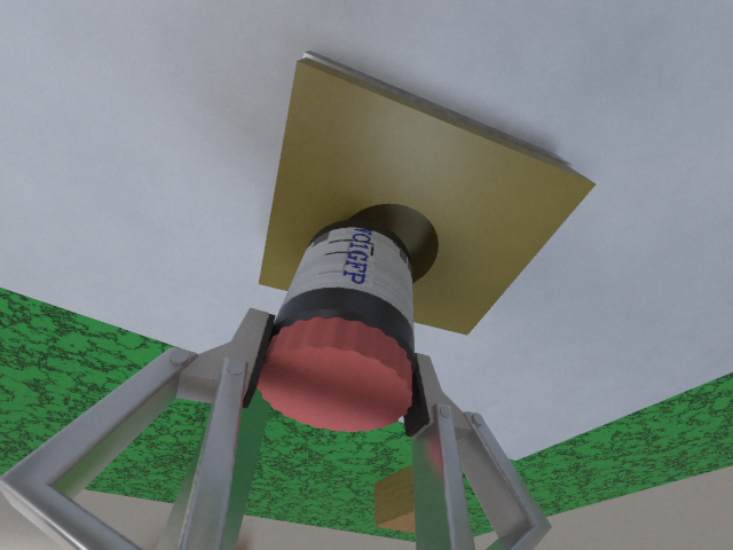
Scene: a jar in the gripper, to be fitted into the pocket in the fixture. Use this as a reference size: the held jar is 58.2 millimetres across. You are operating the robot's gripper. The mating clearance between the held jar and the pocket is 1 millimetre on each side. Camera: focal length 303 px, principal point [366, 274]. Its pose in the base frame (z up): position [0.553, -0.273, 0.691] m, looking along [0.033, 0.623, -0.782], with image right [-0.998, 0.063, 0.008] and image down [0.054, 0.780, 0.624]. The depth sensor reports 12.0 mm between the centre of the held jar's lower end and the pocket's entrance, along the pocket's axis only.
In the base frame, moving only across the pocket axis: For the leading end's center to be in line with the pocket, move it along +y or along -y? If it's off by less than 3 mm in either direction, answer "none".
none

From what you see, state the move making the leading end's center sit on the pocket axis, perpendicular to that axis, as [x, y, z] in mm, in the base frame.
[-16.4, 0.4, 0.0]

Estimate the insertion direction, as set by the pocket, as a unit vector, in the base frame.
[0.00, 0.00, -1.00]

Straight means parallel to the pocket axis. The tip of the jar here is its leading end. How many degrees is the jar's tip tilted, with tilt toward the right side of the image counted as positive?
6°

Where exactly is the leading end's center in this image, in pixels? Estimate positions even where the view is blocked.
[358, 264]

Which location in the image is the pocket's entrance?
[386, 251]

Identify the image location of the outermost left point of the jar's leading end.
[310, 264]

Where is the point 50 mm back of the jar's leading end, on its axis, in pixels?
[344, 335]

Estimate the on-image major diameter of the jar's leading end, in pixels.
98 px

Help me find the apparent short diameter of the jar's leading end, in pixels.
78 px

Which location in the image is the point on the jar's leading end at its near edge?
[354, 221]

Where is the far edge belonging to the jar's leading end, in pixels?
[361, 300]

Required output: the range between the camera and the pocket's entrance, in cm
17.7 cm

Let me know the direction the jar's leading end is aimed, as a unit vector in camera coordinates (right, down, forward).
[0.09, -0.62, 0.78]

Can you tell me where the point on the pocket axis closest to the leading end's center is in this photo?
[387, 263]

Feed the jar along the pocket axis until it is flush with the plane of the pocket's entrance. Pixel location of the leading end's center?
[358, 252]

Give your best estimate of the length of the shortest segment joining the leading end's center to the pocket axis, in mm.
16 mm
